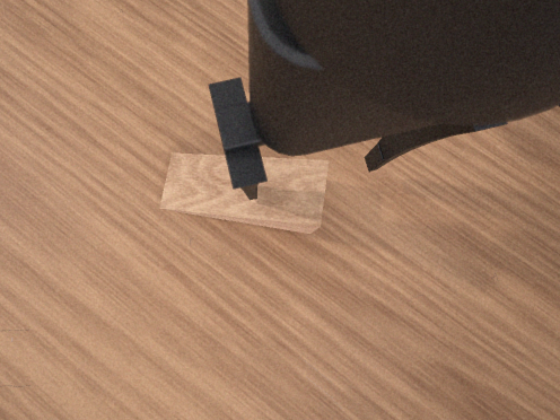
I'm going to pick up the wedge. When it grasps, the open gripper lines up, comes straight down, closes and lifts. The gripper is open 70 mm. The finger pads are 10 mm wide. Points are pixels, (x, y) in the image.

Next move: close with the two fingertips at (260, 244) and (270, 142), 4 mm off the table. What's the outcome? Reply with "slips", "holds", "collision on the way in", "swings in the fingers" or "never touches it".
holds
